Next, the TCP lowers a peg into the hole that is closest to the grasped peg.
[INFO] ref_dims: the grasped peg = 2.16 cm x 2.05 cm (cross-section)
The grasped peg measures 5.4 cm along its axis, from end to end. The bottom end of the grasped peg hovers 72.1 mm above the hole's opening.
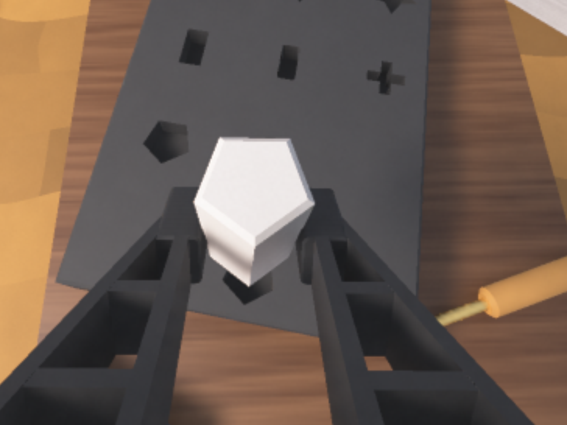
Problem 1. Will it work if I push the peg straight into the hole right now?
No. Twist the peg 10° clockwise, as seen from its top. Then guide it straight in.
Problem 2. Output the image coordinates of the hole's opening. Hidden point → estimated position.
(249, 276)
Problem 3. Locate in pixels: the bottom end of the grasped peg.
(249, 245)
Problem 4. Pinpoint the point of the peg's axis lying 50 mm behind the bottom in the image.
(254, 189)
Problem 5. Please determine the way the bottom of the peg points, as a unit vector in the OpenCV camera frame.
[-0.02, 0.42, 0.91]
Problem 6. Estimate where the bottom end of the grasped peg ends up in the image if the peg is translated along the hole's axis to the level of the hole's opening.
(249, 276)
